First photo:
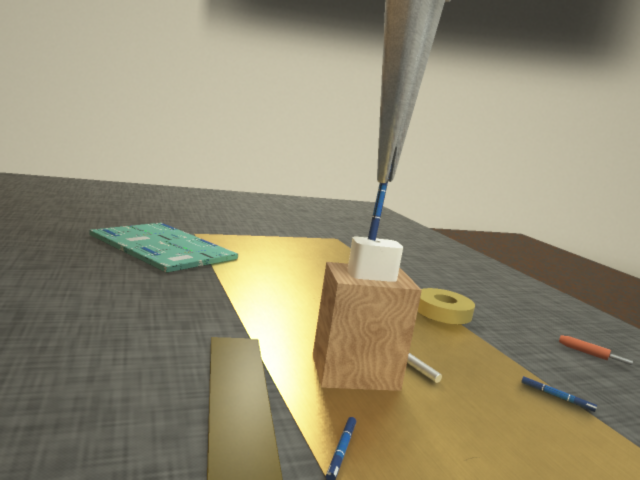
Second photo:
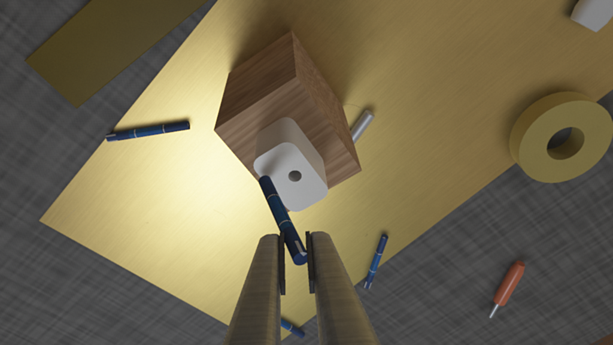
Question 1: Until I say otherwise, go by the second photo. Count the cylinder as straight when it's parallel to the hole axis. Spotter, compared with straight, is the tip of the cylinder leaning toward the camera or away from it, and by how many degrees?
Away from the camera, 2°

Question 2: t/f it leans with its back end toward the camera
true

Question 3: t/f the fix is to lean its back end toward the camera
false

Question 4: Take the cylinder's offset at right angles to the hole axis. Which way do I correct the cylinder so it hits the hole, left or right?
right

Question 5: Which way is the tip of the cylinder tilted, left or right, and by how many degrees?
Left, 15 degrees

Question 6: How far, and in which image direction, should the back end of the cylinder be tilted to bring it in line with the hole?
15° to the left

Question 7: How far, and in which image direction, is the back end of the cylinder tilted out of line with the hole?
15° to the right
